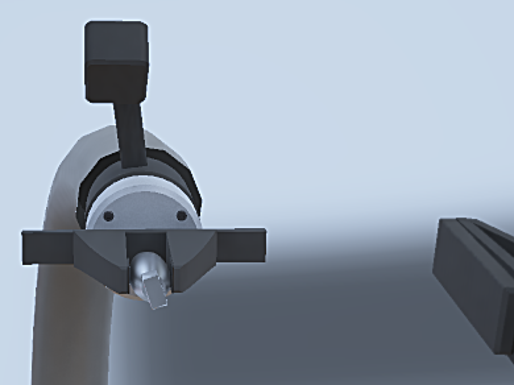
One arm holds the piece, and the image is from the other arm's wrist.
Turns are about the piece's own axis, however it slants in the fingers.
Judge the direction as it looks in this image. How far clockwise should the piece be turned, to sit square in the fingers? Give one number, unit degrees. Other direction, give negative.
+17.9
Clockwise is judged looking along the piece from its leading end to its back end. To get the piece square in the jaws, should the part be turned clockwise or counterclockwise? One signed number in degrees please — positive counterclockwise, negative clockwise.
-17.9
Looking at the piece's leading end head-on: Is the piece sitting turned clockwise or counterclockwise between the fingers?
Counterclockwise
